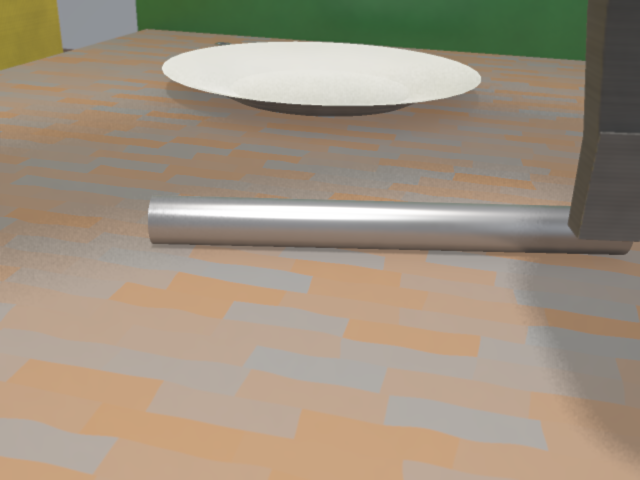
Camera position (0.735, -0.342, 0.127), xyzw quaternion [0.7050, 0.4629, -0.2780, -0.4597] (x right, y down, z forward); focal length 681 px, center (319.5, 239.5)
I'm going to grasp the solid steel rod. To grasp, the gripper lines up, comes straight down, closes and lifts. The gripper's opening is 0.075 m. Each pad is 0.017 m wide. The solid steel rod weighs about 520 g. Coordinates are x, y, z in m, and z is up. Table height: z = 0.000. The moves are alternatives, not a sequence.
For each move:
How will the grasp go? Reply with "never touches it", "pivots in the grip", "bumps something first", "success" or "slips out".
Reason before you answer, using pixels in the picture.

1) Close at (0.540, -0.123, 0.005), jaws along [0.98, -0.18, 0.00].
Open fingertips: (536, 207) and (638, 279)
Their height above the table: 0.005 m
Way in: clear.
The fingers overlap it by 0.015 m from their tips.
Width at the pads: 0.024 m
Once gripped, the pads press on it about 10° from head-on.
Weight: about 520 g
Center of mass: (390, 225), 0.084 m horizontally from the middle of where it's gripped
That's more twist than the pads can resist.
Answer: pivots in the grip

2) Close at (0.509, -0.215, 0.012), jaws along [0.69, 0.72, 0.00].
Open fingertips: (277, 215) and (451, 244)
Their height above the table: 0.012 m
Way in: a finger hits the solid steel rod at (271, 200).
Answer: bumps something first

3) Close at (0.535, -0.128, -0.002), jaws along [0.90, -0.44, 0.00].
Open fingertips: (588, 293) and (538, 218)
Their height above the table: -0.002 m
Way in: a finger hits the table at (555, 215).
Answer: bumps something first
